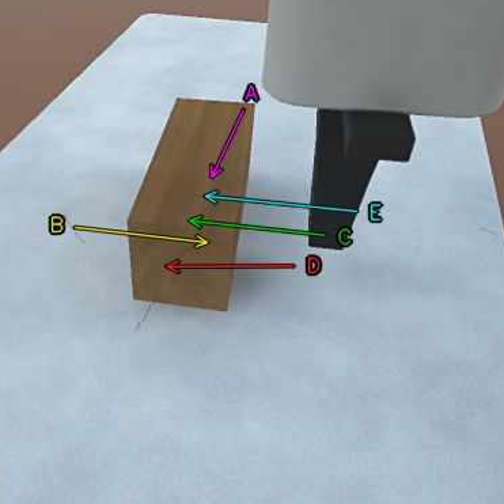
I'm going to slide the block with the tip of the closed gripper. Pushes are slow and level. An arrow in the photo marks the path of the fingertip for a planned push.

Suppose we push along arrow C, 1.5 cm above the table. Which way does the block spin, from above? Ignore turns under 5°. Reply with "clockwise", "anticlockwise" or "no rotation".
clockwise
